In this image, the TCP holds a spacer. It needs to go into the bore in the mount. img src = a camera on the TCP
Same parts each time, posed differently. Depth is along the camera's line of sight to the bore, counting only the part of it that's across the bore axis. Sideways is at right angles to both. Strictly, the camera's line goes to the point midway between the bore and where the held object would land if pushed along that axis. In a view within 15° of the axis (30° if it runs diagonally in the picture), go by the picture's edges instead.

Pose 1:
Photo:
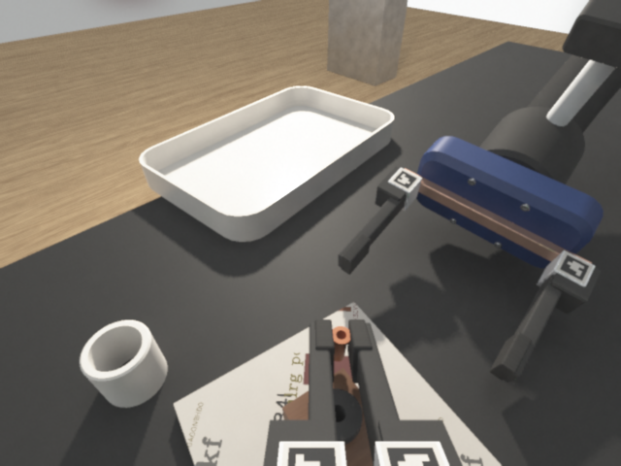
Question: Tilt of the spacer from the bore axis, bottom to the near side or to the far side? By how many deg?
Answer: near side, 1°
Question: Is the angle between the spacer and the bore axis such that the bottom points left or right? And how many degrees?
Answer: left, 2°
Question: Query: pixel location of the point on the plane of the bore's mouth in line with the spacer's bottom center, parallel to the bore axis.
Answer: (337, 355)

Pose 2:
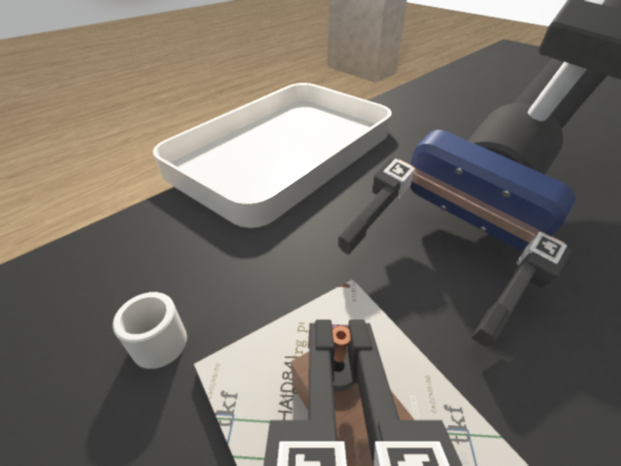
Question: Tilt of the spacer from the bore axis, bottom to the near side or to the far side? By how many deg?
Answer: 0°
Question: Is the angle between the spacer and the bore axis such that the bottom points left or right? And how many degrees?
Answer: 0°
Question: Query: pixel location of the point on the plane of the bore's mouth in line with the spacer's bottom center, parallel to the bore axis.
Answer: (337, 365)

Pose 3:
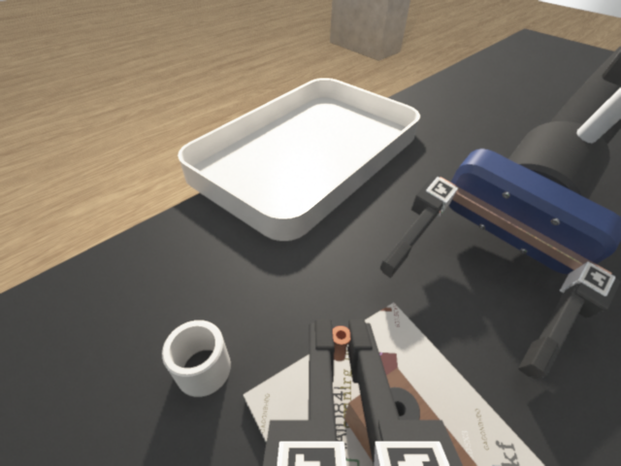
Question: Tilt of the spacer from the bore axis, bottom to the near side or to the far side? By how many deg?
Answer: near side, 3°
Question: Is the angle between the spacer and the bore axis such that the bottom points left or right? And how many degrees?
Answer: right, 3°
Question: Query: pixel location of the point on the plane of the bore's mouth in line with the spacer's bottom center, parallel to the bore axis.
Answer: (335, 374)

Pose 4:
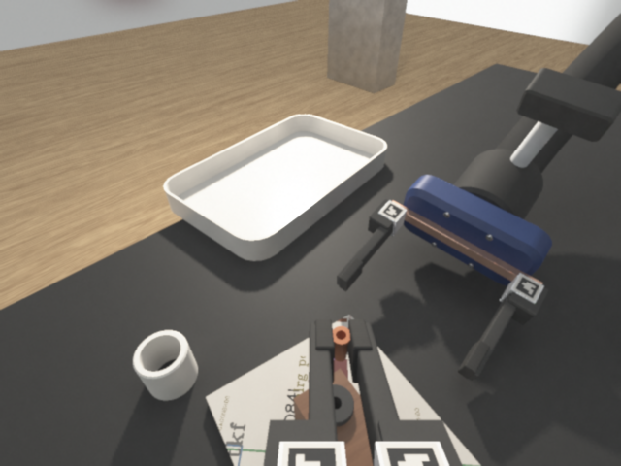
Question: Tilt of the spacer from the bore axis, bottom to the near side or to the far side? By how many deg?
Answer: far side, 1°
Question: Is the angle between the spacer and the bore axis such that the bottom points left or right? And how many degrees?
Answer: right, 2°
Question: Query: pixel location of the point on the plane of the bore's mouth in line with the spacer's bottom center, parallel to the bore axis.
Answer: (335, 397)

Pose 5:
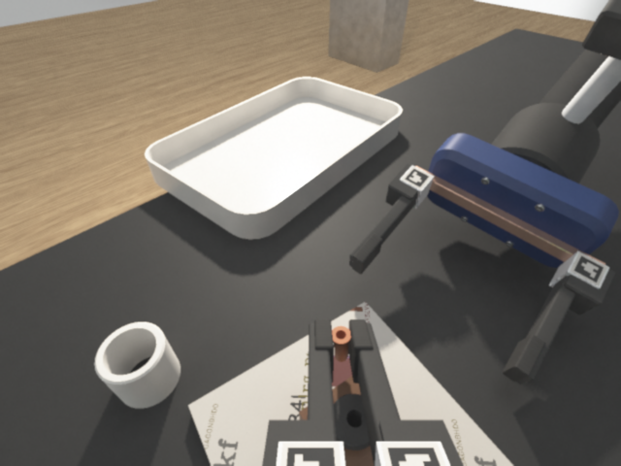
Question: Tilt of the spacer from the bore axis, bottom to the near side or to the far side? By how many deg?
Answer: near side, 2°
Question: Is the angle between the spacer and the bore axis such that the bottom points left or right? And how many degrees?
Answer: right, 4°
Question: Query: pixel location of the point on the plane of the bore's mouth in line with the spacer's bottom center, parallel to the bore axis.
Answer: (341, 357)
